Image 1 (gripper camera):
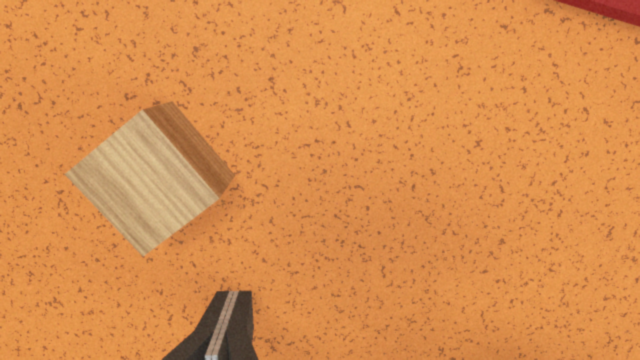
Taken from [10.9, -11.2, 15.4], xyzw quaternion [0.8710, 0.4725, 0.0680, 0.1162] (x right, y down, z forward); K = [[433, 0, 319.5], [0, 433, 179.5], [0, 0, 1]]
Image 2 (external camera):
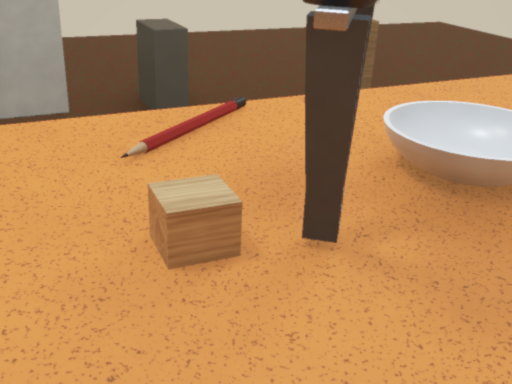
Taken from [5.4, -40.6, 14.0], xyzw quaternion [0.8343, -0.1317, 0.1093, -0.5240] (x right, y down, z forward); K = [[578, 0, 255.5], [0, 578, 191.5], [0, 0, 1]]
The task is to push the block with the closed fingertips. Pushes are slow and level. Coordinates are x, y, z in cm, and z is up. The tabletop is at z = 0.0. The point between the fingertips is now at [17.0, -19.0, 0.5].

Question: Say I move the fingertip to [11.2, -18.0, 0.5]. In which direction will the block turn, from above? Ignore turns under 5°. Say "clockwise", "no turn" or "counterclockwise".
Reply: clockwise

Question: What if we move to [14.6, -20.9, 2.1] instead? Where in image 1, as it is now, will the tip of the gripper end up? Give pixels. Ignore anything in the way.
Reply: [141, 308]

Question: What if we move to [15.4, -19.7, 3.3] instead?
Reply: [170, 331]
